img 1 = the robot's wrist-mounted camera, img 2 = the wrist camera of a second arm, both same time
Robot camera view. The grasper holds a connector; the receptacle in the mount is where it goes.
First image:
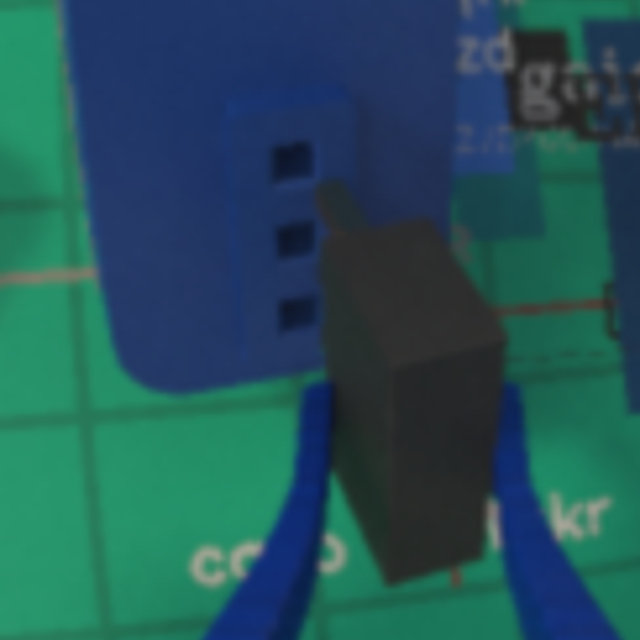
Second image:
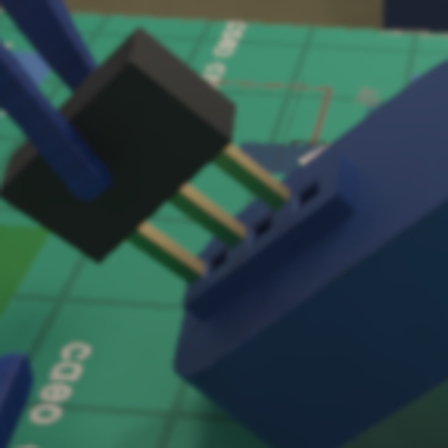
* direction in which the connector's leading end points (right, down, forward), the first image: [-0.37, -0.59, 0.72]
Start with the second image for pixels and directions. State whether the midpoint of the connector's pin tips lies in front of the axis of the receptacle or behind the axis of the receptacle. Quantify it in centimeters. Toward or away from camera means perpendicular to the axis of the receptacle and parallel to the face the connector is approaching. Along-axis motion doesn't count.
in front, 0.2 cm
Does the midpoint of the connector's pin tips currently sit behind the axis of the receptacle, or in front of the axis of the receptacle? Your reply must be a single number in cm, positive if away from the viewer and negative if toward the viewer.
-0.2
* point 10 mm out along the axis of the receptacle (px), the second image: (223, 194)
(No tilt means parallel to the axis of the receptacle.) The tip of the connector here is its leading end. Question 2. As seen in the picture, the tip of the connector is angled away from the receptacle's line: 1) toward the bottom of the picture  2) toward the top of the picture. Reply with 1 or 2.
2
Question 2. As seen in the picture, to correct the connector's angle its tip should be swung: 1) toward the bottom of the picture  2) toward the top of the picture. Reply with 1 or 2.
1
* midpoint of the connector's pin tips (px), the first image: (329, 265)
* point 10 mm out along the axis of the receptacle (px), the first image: (317, 285)
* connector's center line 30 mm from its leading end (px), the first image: (411, 416)
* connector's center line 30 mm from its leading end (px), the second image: (111, 144)
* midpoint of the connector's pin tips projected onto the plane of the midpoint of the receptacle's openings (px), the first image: (325, 256)
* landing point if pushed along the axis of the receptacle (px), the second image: (248, 246)
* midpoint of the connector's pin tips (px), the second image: (239, 238)
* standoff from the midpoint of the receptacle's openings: 0.2 cm
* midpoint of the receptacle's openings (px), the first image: (298, 243)
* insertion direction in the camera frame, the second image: [0.63, 0.62, 0.47]
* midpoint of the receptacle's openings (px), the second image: (260, 228)
